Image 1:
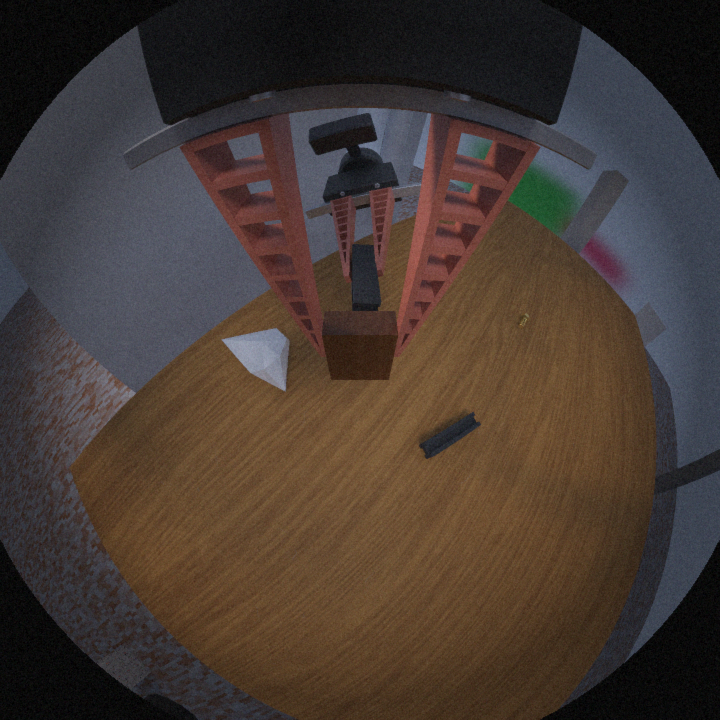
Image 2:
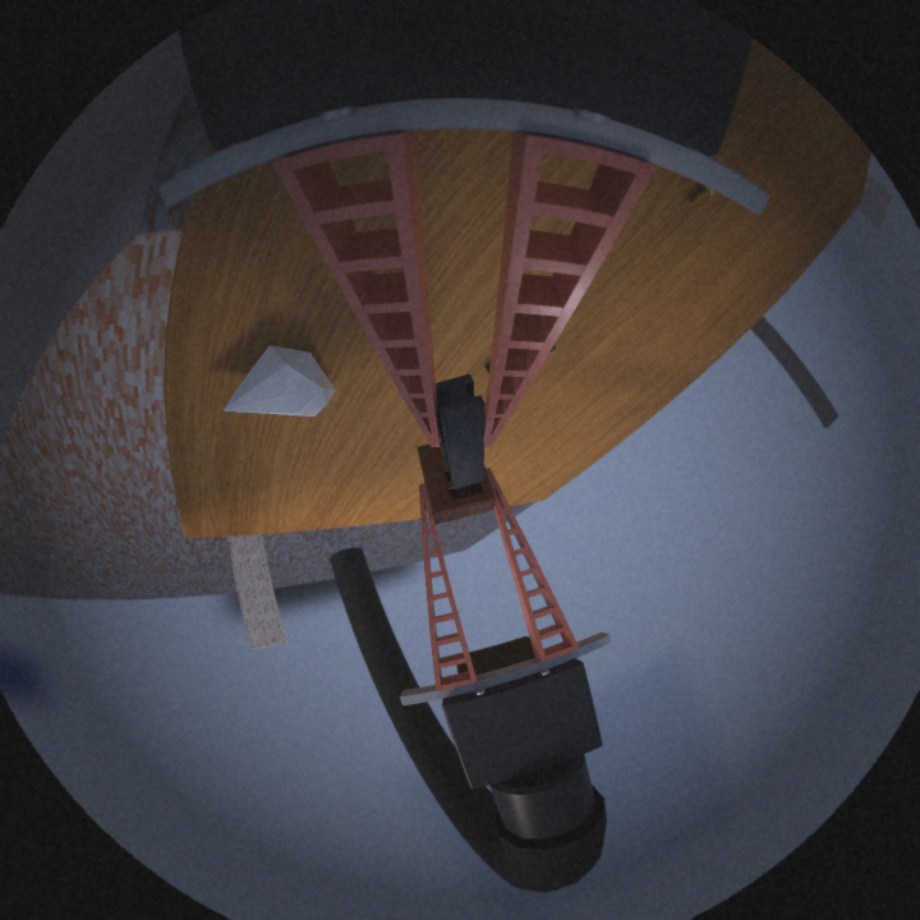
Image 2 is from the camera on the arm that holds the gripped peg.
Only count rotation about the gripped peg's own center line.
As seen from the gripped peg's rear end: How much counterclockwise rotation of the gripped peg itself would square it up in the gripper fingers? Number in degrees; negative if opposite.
-19
